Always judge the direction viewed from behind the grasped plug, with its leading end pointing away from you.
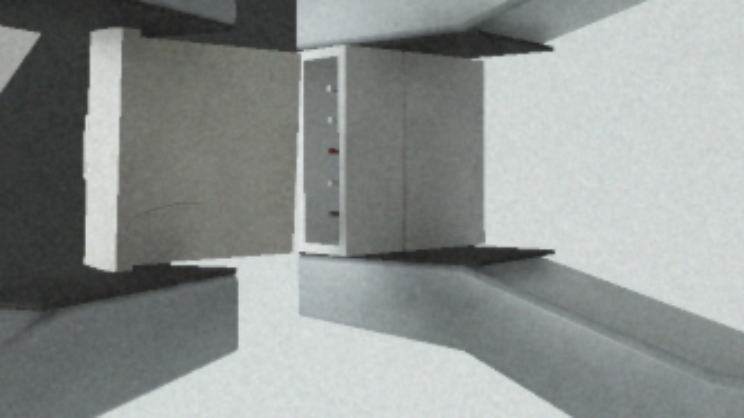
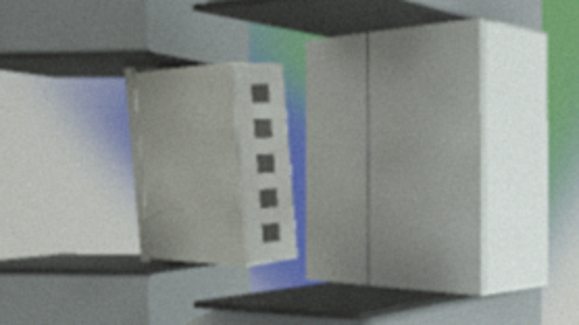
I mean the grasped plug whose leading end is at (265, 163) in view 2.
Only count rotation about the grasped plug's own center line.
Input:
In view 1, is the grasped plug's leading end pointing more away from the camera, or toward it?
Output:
Away
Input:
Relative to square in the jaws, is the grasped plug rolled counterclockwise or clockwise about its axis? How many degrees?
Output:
Clockwise, 5°
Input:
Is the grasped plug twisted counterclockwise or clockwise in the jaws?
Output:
Clockwise
